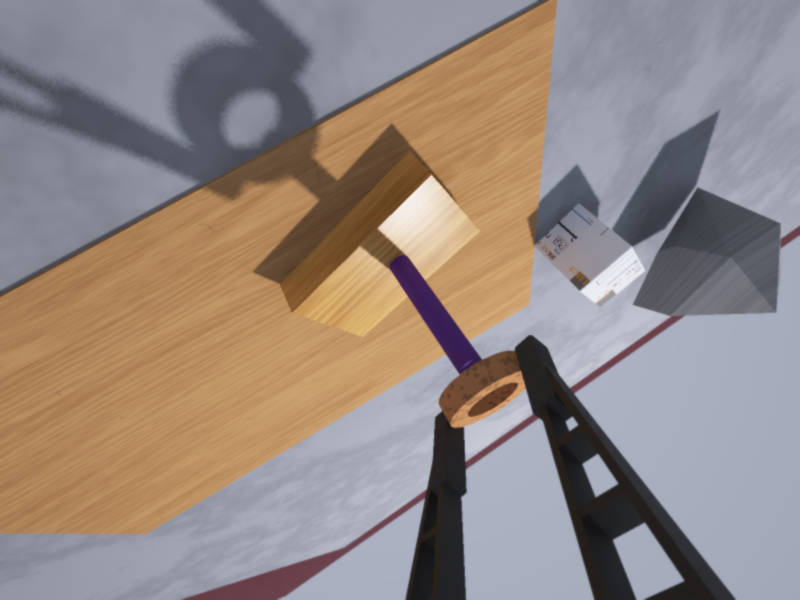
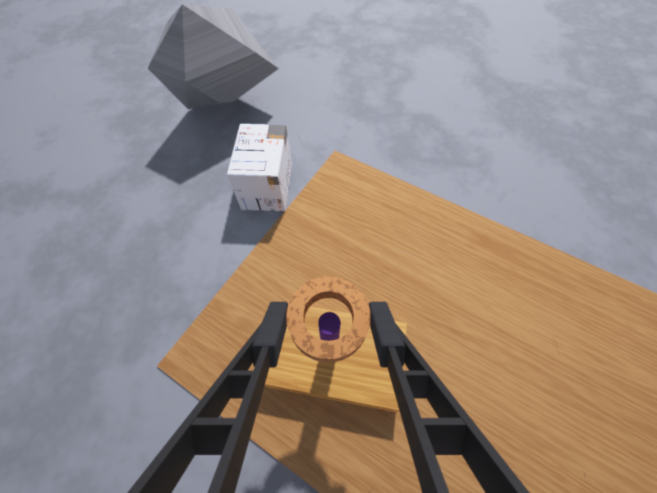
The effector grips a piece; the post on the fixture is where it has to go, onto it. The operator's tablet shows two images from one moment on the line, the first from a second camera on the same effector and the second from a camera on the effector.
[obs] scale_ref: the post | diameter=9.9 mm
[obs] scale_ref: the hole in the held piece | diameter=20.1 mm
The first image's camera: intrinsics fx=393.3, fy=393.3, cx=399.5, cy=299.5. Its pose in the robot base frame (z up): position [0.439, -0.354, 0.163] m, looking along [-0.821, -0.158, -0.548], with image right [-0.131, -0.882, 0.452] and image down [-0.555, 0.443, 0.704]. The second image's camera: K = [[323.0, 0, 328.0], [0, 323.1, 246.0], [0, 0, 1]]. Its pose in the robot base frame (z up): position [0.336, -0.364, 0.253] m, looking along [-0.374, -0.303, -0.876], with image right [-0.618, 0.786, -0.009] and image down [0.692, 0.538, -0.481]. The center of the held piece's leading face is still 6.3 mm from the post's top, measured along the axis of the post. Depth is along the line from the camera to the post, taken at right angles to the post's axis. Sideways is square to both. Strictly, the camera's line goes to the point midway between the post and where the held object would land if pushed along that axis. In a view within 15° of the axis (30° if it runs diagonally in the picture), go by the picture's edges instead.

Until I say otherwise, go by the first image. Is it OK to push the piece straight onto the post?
Yes. It's lined up and straight, so guide it straight on.
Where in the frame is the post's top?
(470, 366)
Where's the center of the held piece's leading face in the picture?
(479, 380)
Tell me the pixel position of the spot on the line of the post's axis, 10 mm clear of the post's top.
(486, 389)
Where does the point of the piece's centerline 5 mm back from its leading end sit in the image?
(487, 391)
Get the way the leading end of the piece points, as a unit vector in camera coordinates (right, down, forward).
[-0.45, -0.71, 0.54]
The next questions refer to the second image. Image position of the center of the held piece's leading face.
(328, 320)
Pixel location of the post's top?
(329, 322)
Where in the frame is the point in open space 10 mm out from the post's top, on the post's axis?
(329, 316)
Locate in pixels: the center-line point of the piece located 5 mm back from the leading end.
(328, 317)
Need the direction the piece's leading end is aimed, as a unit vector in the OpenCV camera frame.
[0.00, 0.48, 0.88]
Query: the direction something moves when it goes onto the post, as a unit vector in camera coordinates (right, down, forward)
[0.01, 0.48, 0.88]
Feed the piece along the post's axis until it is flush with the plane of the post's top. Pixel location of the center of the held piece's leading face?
(328, 325)
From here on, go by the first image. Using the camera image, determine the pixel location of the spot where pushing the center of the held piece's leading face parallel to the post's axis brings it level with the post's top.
(469, 365)
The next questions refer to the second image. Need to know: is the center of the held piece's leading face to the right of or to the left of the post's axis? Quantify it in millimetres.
0.4 mm left
